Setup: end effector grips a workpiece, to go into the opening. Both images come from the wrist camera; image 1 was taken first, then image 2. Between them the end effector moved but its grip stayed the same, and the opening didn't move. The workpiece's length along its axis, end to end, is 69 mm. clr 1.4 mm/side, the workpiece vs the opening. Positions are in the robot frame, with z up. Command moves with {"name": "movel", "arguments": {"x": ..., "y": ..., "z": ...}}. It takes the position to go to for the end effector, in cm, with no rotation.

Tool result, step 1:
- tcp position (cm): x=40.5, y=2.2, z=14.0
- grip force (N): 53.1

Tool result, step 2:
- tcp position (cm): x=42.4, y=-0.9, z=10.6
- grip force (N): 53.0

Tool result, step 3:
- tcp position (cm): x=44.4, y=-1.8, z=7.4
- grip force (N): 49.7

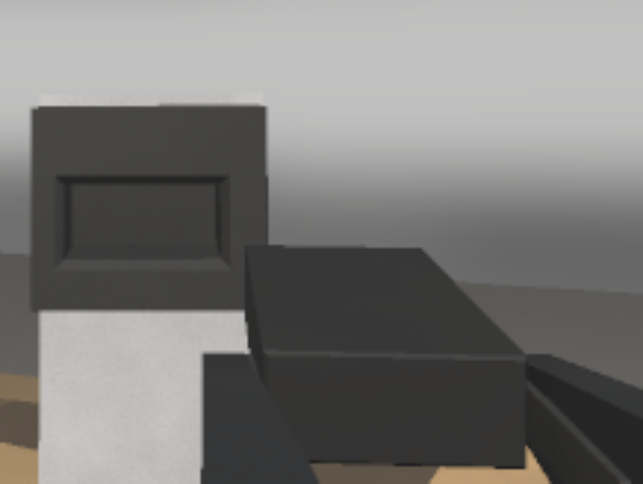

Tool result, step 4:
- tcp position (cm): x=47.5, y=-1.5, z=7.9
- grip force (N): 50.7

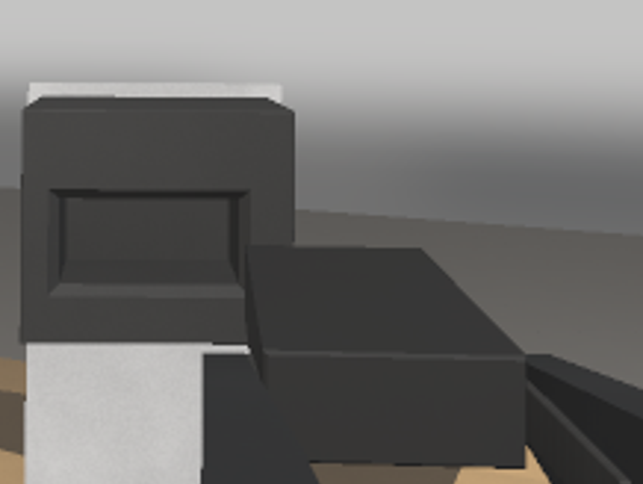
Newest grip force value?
50.7 N
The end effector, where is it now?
x=47.5, y=-1.5, z=7.9
